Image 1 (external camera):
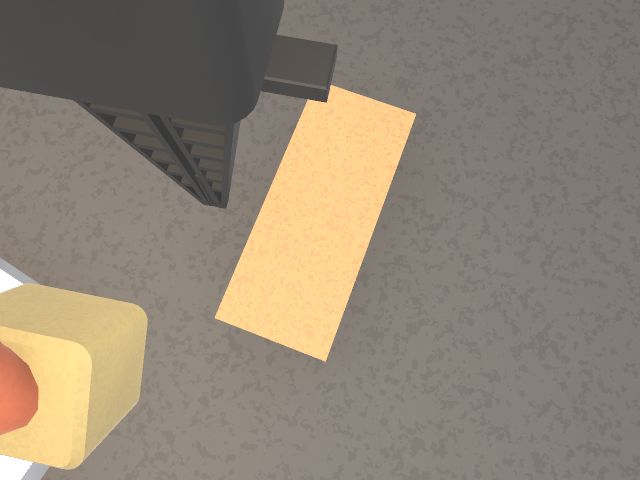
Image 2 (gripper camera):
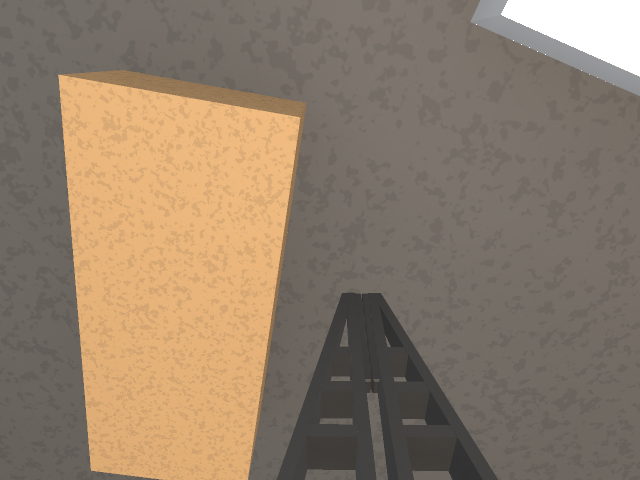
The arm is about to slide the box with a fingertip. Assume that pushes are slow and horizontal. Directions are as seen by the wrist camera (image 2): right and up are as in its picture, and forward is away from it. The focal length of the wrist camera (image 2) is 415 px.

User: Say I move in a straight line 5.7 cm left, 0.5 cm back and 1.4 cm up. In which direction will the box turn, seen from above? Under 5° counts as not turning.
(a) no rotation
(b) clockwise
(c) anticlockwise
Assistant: c

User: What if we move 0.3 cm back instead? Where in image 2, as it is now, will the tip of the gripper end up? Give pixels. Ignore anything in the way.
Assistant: (362, 300)

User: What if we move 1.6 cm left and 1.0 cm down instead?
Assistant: (303, 334)

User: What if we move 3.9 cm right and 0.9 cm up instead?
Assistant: (500, 265)

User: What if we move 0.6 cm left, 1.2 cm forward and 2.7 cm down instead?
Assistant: (339, 381)
